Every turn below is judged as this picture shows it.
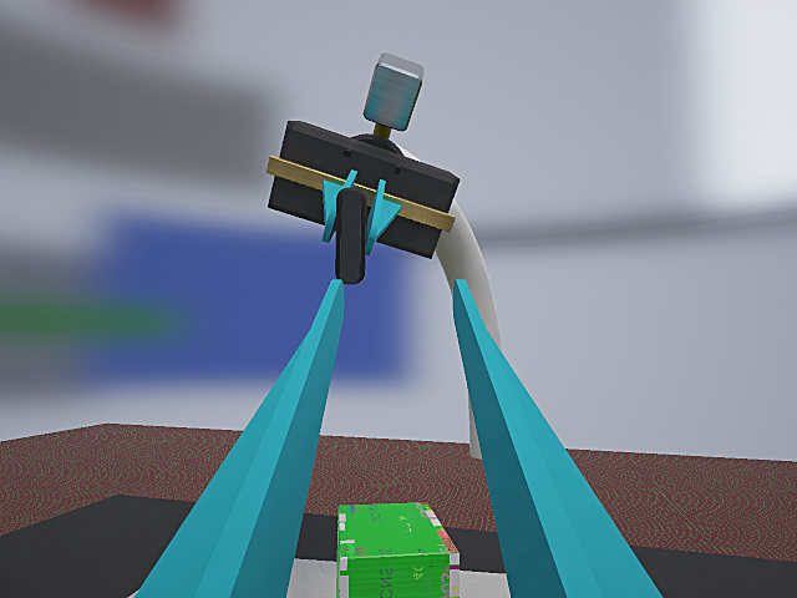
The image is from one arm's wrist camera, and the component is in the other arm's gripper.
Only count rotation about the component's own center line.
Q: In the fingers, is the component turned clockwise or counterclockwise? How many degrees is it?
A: Counterclockwise, 15.6 degrees
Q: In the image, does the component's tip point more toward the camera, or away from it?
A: Toward
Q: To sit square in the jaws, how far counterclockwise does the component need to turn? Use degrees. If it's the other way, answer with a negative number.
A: -15.6
